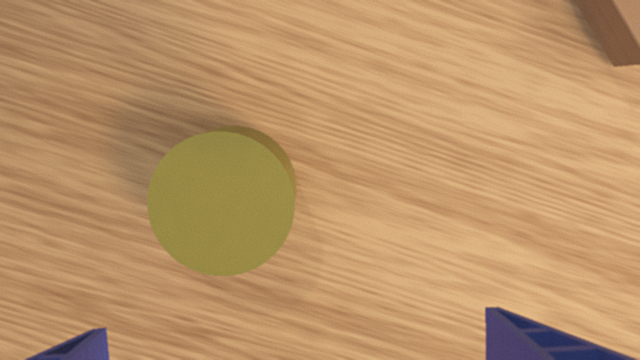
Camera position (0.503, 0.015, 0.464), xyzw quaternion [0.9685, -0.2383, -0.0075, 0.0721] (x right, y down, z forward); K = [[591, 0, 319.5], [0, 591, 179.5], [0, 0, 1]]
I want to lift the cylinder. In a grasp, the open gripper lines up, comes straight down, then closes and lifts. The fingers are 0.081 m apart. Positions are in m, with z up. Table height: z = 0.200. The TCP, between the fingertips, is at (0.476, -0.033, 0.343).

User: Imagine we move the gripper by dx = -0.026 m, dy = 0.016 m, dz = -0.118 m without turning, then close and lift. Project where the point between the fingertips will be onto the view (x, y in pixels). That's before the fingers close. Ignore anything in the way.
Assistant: (229, 225)

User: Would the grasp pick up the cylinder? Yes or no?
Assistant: Yes
